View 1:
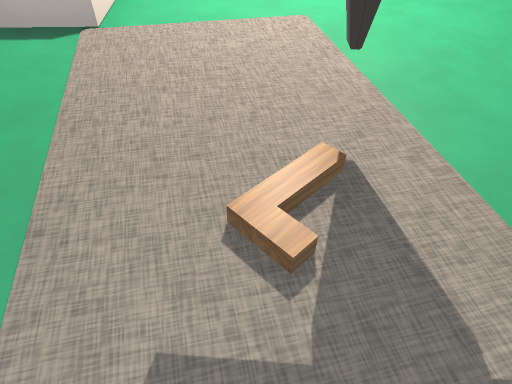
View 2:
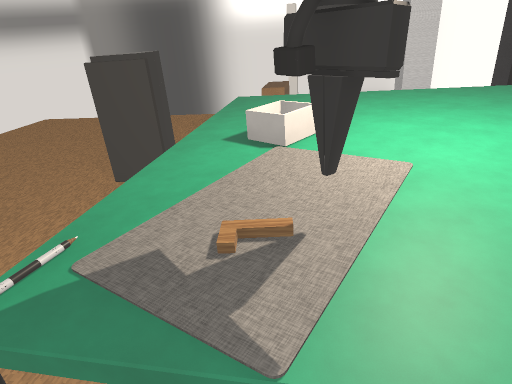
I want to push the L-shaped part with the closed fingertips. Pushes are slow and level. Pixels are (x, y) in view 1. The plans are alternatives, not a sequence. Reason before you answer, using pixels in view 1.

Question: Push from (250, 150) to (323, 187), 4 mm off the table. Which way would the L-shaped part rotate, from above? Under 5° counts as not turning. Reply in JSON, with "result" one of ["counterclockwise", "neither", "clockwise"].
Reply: Center of mass: (288, 198)
Looking along the push, its line passes 23 mm left of the center of mass.
Pushing on the left turns it clockwise.
Answer: {"result": "clockwise"}

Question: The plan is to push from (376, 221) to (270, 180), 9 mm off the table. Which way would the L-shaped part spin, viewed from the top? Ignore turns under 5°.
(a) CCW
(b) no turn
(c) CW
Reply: Center of mass: (288, 198)
Looking along the push, its line passes 6 mm right of the center of mass.
Pushing on the right turns it counterclockwise.
Answer: a

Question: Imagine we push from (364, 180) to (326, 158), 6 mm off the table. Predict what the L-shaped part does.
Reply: Center of mass: (288, 198)
Looking along the push, its line passes 45 mm right of the center of mass.
Pushing on the right turns it counterclockwise.
Answer: It slides, and turns counterclockwise by about 15° (seen from above).
